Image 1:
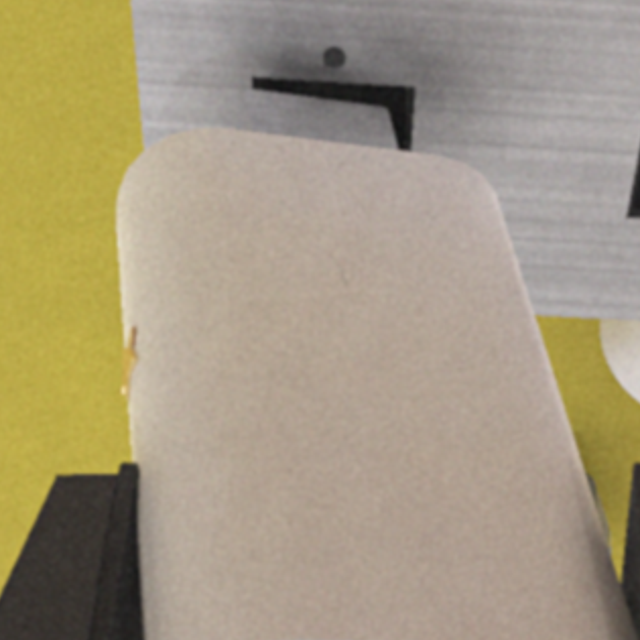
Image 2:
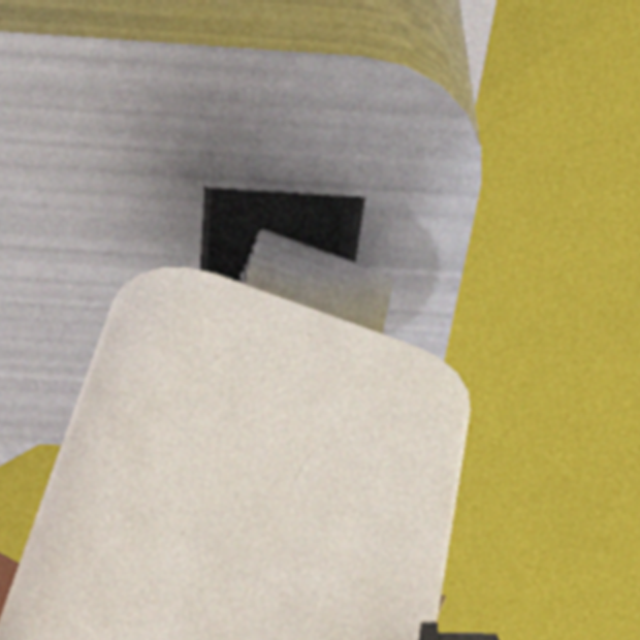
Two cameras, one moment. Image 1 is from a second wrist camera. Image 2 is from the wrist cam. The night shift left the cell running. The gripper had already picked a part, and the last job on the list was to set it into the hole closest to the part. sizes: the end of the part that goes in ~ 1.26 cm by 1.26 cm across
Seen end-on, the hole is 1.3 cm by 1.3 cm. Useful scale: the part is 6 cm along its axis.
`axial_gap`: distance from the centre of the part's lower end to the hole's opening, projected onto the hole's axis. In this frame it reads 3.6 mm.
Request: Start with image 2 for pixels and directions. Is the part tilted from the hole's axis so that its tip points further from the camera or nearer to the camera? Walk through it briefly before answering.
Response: If it were straight, the part would be seen about 40° from end-on
It's seen about 45° from end-on
Its tail end leans 45 - 40 = 5° further from the camera, so its tip points nearer to the camera
=> nearer

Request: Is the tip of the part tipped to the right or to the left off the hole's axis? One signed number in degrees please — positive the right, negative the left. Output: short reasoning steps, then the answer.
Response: Tip at [306, 297]
30 mm back along its center line: [240, 556]
If it were straight, that would be at [312, 545]
The difference has a component of 72.0 px to the left
At about 12.58 px/mm, that's 72.0 / 12.58 = 5.7 mm
Its tail end leans asin(5.7 / 30) = 11° that way, so its tip points to the right
=> 11

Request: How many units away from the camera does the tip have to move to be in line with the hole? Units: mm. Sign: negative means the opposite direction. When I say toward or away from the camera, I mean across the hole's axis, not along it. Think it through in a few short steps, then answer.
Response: Image 2: tip at [306, 297], hole at [278, 255]
Image 1: tip at [300, 153], hole at [332, 143]
Let g be the gap along the axis, d the offset away from image 2's camera, and s the offset to the right in image 2
s ≈ 2.5 mm
In image 2 it looks 3.8 mm out along the axis: 0.63 g + 0.78 d - 0.01 s = 3.8
In image 1 it looks 1.2 mm out along the axis: 0.66 g - 0.74 d + 0.11 s = 1.2
Solving: g = 3.6 mm, d = 2.0 mm
=> -2.0

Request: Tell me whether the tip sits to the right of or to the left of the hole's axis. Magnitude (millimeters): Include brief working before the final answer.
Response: Tip at [306, 297], hole at [278, 255]
Gap along the axis ≈ 3.6 mm
Pushed straight in, it lands at [306, 272]
Its miss has a component of 27.5 px to the right
Scale that way ≈ 10.86 px/mm
Offset = 27.5 / 10.86 = 2.5 mm
=> 2.5 mm right

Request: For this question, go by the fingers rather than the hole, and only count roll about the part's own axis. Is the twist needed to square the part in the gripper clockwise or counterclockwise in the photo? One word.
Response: counterclockwise

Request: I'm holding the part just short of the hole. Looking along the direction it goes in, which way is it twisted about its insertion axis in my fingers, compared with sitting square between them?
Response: Clockwise

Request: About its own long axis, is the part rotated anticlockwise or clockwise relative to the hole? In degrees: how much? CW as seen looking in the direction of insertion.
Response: 13° clockwise
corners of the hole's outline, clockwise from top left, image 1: [259, 82], [407, 91], [401, 200], [261, 192]
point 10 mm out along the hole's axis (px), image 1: [326, 219]
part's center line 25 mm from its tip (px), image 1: [337, 345]
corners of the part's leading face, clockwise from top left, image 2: [263, 229], [390, 276], [347, 360], [227, 317]
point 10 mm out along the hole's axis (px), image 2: [279, 328]
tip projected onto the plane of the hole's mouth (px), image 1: [302, 126]

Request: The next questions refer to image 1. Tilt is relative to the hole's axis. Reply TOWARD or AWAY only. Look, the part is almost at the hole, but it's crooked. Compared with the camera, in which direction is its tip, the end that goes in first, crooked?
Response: AWAY

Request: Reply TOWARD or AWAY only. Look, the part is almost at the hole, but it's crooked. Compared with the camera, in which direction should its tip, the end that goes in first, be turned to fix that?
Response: TOWARD

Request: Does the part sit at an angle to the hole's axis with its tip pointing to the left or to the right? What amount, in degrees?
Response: 10° left

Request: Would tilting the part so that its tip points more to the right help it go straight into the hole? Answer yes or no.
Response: yes

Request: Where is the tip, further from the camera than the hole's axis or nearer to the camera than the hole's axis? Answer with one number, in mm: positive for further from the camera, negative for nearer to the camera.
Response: -1.6

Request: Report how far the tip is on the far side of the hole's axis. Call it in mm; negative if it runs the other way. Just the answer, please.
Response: -1.6
